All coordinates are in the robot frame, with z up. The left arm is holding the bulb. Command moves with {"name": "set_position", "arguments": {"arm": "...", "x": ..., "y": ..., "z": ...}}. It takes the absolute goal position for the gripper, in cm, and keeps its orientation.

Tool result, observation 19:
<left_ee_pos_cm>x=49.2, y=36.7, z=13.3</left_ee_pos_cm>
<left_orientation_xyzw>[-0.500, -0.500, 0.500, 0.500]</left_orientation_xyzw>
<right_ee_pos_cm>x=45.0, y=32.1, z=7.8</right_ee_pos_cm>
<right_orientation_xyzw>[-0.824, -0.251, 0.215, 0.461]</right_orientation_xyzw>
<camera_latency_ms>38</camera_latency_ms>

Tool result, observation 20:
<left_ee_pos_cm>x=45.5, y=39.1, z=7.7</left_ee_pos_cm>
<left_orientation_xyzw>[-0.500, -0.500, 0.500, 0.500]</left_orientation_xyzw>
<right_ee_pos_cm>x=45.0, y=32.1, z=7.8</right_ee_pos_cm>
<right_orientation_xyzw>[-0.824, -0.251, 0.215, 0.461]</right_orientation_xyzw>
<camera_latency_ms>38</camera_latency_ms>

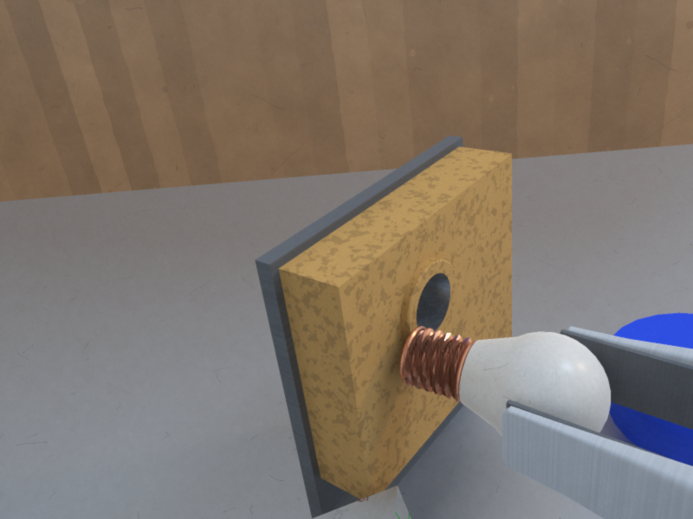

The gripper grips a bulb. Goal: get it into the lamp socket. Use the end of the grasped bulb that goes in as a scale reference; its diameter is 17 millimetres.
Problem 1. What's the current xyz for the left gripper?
x=45.5, y=39.1, z=7.7
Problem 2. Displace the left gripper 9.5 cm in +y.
{"name": "set_position", "arguments": {"arm": "left", "x": 45.5, "y": 48.6, "z": 7.7}}
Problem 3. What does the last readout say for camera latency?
38 ms
